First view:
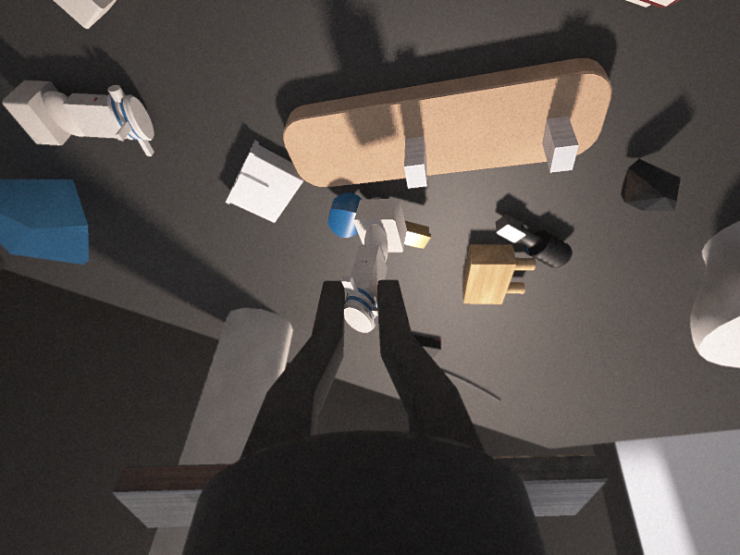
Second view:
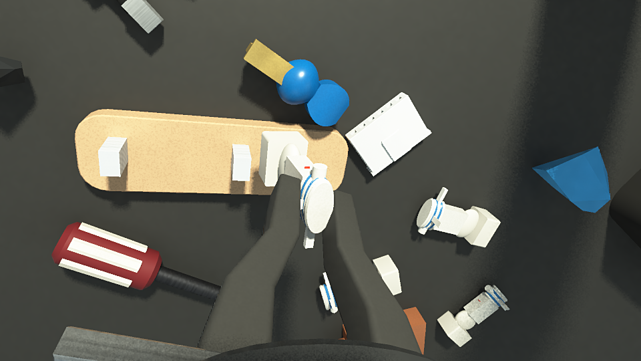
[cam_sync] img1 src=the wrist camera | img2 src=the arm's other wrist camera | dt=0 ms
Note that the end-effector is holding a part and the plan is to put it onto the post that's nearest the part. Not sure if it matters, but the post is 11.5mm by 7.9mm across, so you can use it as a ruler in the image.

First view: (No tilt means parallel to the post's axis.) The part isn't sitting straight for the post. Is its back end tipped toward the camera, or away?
Away

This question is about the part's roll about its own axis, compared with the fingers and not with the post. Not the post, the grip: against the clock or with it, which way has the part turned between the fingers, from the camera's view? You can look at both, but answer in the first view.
against

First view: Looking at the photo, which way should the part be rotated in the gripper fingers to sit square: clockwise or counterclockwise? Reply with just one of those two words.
clockwise

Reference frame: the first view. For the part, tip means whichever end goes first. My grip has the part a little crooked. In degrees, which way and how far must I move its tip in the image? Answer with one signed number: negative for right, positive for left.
7°

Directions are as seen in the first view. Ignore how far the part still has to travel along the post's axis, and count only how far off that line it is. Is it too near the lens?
No

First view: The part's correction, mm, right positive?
12 mm

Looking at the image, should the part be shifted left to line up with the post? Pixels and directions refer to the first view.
No
